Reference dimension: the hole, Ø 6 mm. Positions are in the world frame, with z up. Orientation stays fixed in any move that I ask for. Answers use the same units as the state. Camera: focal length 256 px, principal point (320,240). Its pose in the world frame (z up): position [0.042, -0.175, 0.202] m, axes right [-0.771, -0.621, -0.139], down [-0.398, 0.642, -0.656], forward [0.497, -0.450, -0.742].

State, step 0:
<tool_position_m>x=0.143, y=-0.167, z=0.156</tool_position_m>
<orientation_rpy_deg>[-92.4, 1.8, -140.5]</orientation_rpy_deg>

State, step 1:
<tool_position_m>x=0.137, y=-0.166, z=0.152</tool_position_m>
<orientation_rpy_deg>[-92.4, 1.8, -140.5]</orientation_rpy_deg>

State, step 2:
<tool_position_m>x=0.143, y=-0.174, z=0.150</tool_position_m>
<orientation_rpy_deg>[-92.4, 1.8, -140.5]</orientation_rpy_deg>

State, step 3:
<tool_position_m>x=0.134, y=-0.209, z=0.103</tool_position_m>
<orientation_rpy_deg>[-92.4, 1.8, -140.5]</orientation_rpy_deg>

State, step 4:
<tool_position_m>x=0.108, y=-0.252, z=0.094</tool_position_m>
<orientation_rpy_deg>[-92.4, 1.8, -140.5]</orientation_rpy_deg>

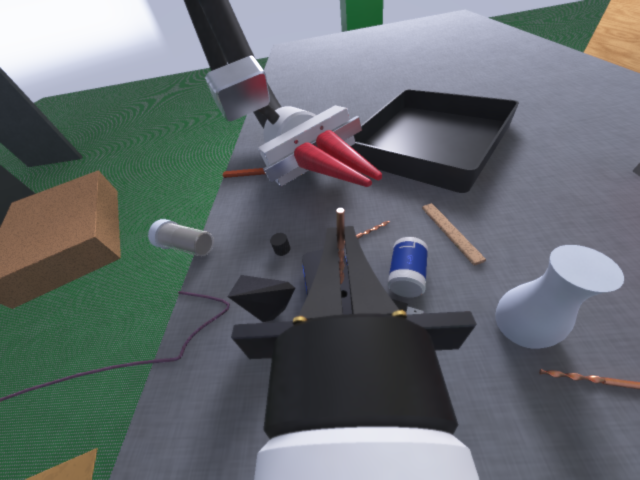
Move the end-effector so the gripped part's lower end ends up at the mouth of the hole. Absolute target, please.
x=0.110, y=-0.255, z=0.072
